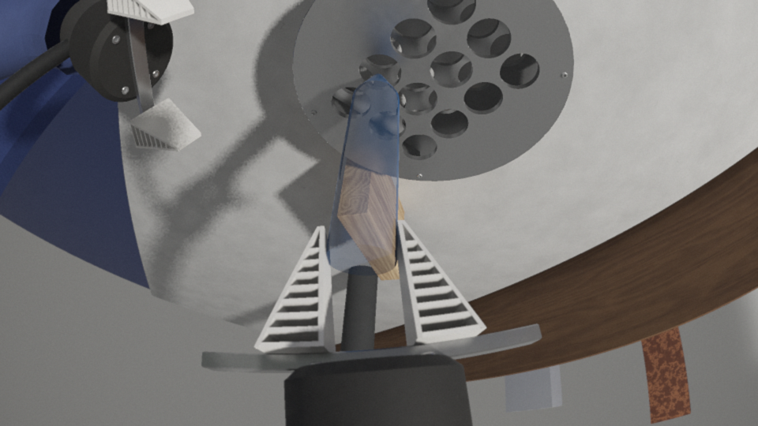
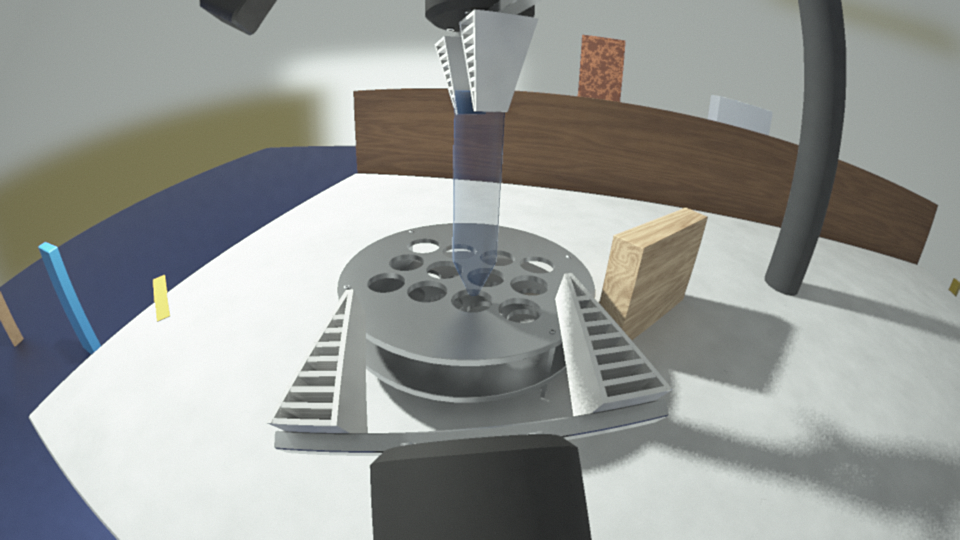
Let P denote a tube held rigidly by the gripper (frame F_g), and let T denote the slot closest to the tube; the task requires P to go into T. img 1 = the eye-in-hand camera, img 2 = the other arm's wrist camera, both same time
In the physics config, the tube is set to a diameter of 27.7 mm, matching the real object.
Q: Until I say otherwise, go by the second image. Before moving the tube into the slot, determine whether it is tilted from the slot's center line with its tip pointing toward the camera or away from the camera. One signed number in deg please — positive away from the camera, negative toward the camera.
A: -1
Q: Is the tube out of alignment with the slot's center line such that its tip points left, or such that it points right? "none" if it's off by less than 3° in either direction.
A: none
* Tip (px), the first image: (377, 78)
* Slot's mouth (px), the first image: (379, 72)
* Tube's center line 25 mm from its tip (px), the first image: (375, 100)
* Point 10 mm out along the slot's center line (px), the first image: (379, 80)
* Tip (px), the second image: (473, 293)
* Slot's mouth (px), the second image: (472, 300)
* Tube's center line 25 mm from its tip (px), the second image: (474, 259)
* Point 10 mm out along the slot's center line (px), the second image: (472, 287)
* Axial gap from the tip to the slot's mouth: 6.2 mm
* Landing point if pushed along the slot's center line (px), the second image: (473, 300)
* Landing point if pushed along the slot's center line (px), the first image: (378, 73)
